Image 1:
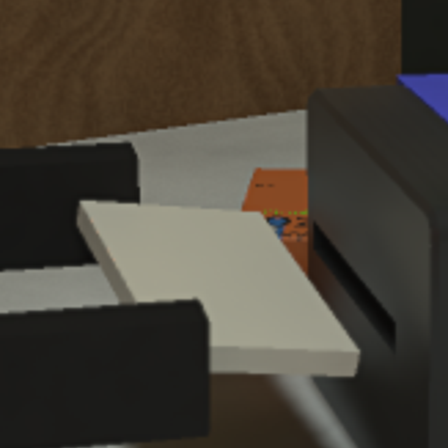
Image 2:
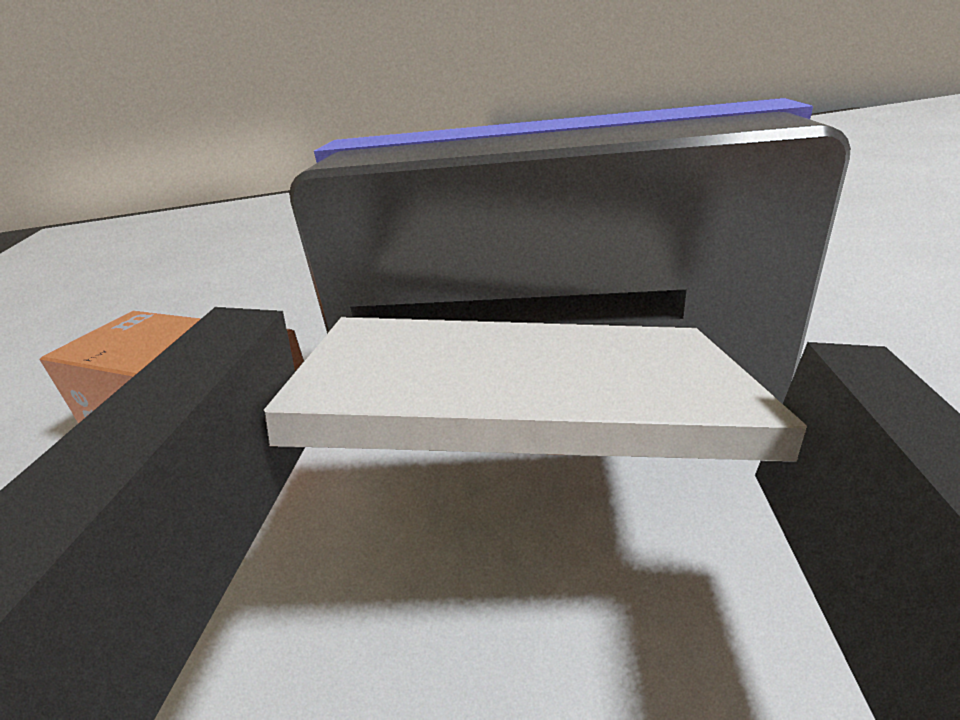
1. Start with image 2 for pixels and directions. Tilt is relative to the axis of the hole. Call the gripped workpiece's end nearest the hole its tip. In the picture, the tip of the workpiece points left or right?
left

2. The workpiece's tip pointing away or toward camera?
away

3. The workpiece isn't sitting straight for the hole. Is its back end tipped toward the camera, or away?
Toward

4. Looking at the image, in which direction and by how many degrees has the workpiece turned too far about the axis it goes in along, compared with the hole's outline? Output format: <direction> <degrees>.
clockwise 7

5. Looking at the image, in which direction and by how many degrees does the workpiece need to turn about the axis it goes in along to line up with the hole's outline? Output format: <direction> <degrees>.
counterclockwise 7

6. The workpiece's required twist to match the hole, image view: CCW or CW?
CCW

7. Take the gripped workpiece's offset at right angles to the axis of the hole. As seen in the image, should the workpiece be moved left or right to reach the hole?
Left

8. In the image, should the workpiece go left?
Yes

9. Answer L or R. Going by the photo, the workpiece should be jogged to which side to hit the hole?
L
